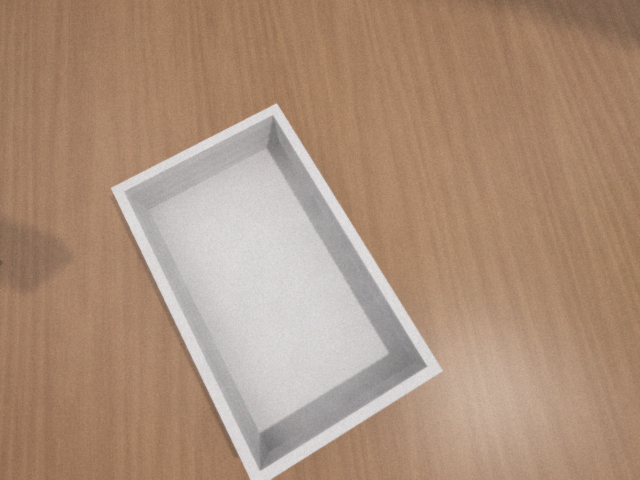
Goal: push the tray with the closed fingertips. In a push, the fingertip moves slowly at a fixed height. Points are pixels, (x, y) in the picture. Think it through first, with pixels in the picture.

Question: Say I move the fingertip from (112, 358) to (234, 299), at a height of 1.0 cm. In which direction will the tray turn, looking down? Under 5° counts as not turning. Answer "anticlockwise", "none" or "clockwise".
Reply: Center of mass: (272, 280)
The line of the push goes through the center of mass.
That leaves almost no lever to turn it.
Answer: none
